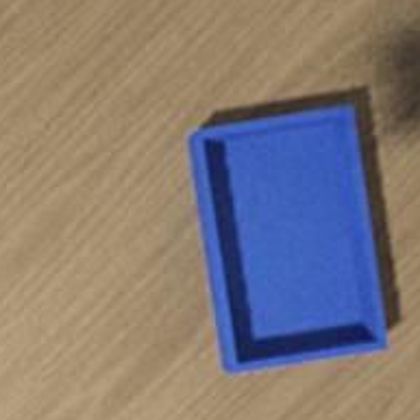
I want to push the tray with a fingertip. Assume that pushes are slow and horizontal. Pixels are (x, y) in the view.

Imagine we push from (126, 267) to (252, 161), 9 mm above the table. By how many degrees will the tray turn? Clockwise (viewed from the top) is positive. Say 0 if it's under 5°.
29
